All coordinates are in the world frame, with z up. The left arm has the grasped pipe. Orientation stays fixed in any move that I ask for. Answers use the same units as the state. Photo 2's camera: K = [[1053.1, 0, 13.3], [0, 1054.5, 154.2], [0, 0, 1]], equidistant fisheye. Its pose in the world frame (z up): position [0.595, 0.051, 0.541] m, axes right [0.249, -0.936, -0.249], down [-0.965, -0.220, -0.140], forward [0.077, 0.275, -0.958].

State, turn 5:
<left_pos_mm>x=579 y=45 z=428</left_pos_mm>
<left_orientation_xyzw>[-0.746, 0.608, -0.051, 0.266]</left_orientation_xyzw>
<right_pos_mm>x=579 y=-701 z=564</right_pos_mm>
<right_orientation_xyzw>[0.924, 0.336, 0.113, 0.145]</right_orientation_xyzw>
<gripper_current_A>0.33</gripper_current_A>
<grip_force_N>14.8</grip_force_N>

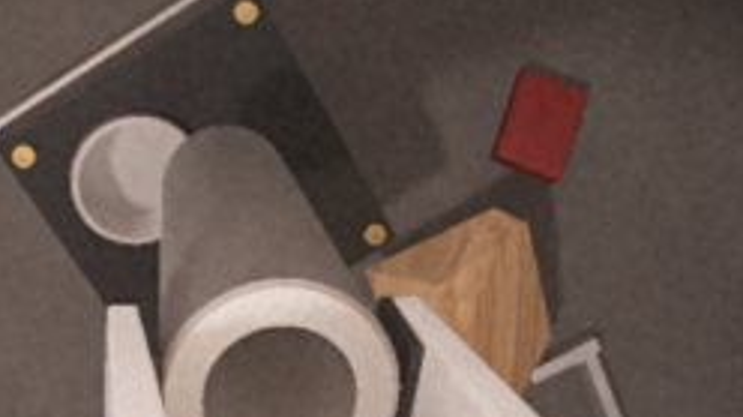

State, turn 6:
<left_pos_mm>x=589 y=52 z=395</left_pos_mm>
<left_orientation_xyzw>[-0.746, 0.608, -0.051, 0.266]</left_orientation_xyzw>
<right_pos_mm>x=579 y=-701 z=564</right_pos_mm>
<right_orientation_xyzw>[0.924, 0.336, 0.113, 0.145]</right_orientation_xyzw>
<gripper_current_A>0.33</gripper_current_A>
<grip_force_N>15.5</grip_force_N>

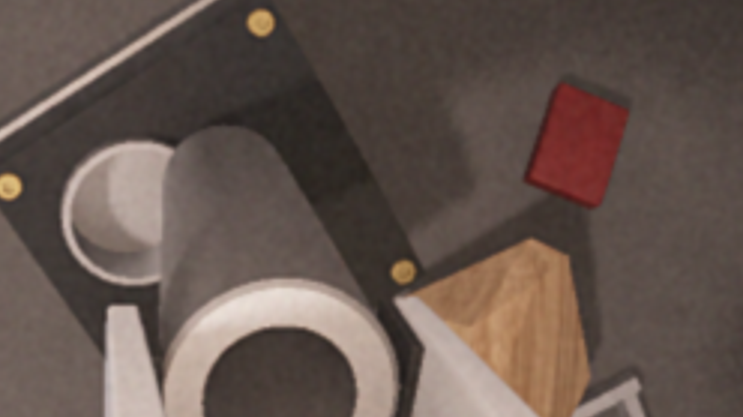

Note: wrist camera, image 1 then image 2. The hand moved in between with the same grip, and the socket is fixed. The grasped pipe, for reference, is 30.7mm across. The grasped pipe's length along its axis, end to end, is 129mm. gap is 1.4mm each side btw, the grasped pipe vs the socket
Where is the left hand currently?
x=589 y=52 z=395
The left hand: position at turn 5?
x=579 y=45 z=428
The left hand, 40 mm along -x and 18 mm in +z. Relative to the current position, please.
x=-40 y=0 z=18
